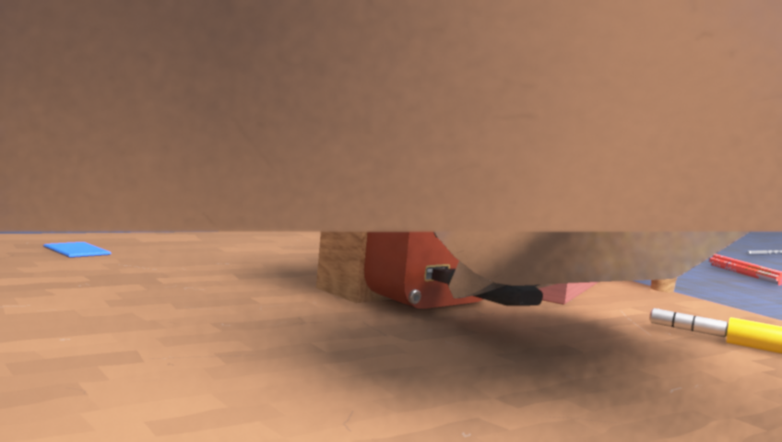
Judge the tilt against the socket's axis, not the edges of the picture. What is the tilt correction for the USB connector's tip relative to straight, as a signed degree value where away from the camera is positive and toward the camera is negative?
-2.6°
